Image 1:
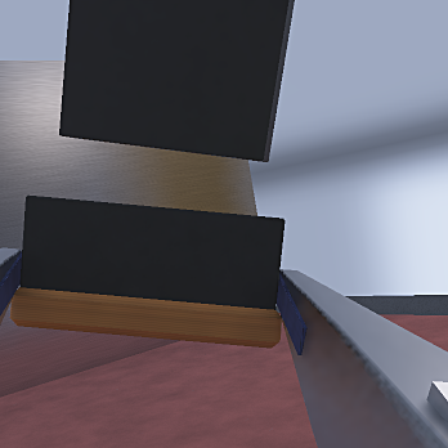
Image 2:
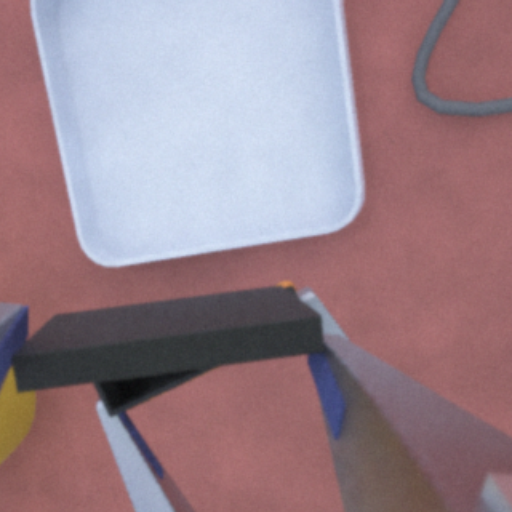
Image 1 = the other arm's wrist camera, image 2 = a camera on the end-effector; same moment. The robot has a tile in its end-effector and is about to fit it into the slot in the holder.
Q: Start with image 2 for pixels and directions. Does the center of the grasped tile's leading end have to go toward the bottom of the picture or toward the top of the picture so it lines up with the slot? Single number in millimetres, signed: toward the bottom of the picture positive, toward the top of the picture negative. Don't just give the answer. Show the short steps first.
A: Leading end at (170, 313), slot at (199, 352)
Gap along the axis ≈ 14.1 mm
Pushed straight in, it lands at (177, 312)
Its miss has a component of 40.3 px toward the top of the picture
Scale that way ≈ 4.32 px/mm
Offset = 40.3 / 4.32 = 9.3 mm
=> 9.3
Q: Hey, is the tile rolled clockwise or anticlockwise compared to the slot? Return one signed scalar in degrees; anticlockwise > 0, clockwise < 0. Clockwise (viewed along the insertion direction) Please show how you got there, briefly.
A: Across its leading end, its midline runs from (57, 328) to (282, 298)
Matched to the slot, that would run from (69, 362) to (273, 263)
So it's rolled about 19° clockwise
=> -19
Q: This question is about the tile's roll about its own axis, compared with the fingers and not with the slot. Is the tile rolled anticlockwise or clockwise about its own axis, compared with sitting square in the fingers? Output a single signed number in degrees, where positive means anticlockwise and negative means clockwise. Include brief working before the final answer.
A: Across its leading end, its midline runs from (57, 328) to (282, 298)
Square in the fingers, that would run from (55, 302) to (282, 323)
So it's rolled about 13° anticlockwise
=> 13
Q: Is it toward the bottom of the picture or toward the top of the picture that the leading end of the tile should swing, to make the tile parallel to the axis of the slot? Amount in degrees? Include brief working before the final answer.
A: Leading end at (170, 313)
30 mm back along its center line: (169, 338)
If it were straight, that would be at (151, 317)
The difference has a component of 21.5 px toward the bottom of the picture
At about 5.84 px/mm, that's 21.5 / 5.84 = 3.7 mm
Its tail end leans asin(3.7 / 30) = 7° that way, so its leading end points toward the top of the picture
=> Down, 7°
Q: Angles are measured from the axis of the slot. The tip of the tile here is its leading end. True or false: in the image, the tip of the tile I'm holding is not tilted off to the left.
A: False
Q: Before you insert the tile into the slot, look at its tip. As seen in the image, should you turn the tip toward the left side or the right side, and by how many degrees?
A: The right side, 6 degrees
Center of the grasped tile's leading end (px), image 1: (160, 148)
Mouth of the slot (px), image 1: (156, 208)
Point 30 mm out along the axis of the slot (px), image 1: (169, 59)
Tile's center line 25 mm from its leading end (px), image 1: (174, 28)
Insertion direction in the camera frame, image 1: [-0.09, 0.99, 0.09]
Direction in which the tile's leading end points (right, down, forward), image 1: [-0.13, 0.96, 0.24]
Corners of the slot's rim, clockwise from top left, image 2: (98, 383), (289, 291), (303, 320), (112, 411)
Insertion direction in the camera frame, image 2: [0.04, -0.11, 0.99]
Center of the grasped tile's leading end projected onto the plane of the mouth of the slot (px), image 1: (154, 212)
